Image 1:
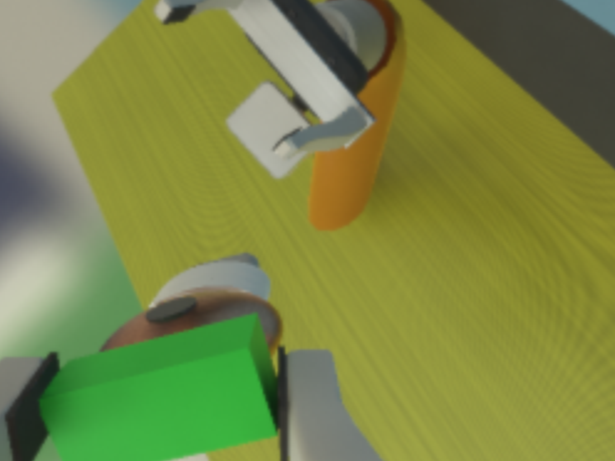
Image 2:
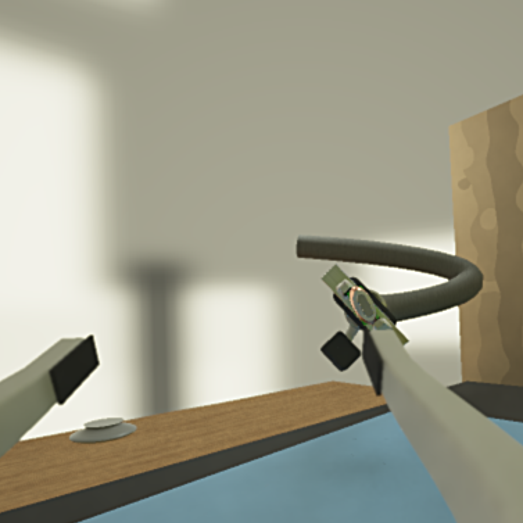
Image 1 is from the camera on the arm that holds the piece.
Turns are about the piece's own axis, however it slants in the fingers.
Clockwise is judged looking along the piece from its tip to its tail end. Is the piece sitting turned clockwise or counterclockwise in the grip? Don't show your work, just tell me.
Clockwise
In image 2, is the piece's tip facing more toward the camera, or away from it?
Toward
